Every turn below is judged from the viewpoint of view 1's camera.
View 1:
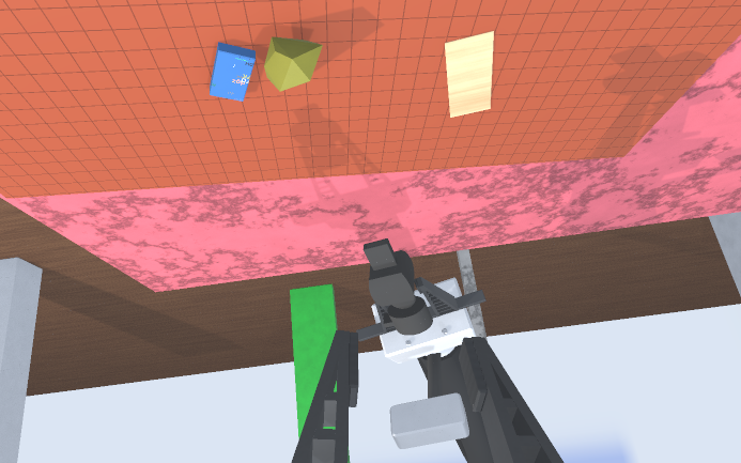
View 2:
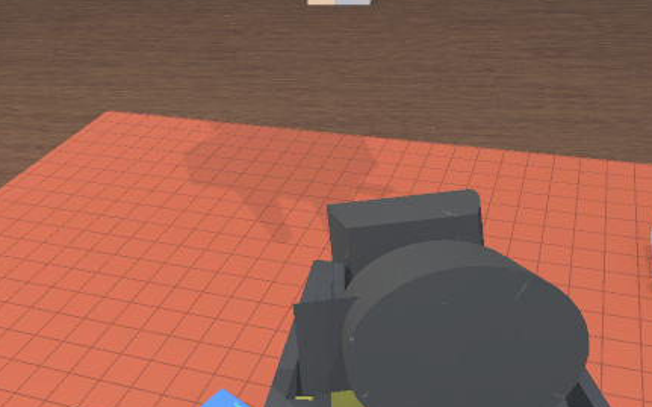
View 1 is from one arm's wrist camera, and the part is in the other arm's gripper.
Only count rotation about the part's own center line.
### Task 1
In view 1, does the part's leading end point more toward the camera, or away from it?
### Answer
toward
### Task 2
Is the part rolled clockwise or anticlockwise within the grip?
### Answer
clockwise
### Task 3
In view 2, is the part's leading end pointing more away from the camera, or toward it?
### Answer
away
